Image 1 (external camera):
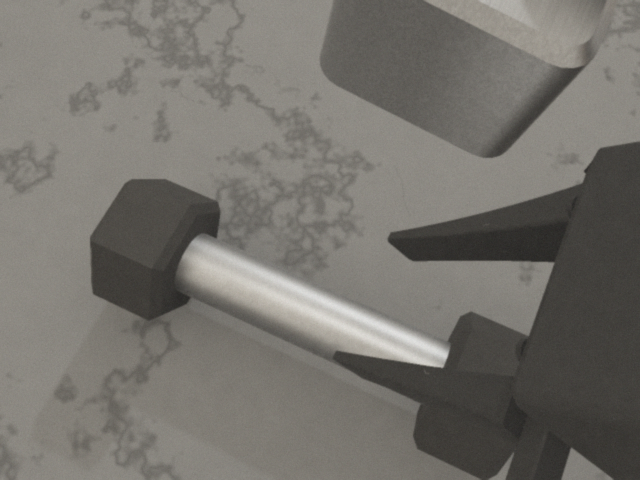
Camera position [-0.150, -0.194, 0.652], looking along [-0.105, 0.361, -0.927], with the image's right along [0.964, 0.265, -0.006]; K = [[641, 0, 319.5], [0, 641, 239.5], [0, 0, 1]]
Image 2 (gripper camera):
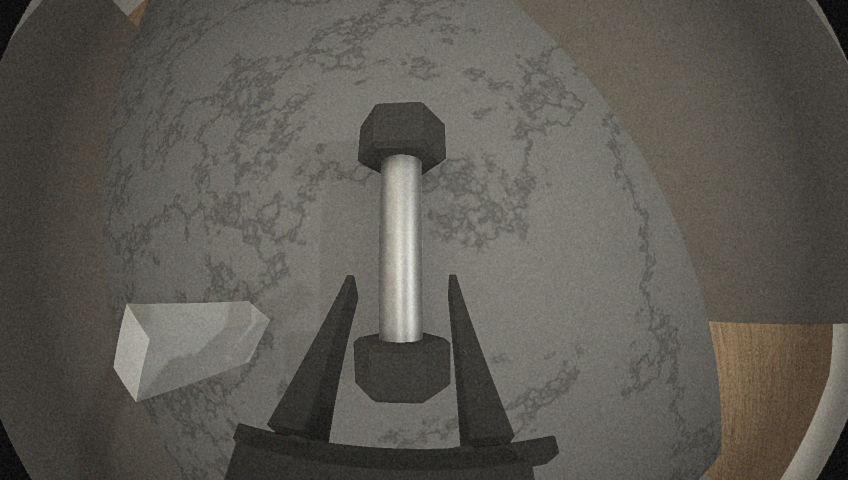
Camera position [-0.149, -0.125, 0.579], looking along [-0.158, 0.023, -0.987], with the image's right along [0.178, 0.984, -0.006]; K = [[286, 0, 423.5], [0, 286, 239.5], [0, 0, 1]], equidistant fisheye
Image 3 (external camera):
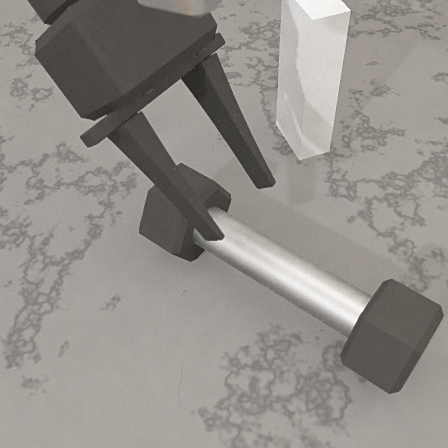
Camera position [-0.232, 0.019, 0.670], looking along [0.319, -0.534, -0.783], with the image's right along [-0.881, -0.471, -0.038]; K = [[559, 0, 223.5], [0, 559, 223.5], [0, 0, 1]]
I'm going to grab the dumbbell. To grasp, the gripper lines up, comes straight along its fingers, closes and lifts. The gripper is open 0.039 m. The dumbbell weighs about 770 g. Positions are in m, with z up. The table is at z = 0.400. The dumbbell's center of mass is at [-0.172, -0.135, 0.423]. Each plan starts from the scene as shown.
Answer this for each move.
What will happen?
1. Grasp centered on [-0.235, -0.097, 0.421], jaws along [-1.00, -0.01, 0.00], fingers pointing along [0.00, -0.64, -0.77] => It slips out as the fingers close.
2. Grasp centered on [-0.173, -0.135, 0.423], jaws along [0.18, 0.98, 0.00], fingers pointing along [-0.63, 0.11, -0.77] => It's held firmly, and lifts cleanly.
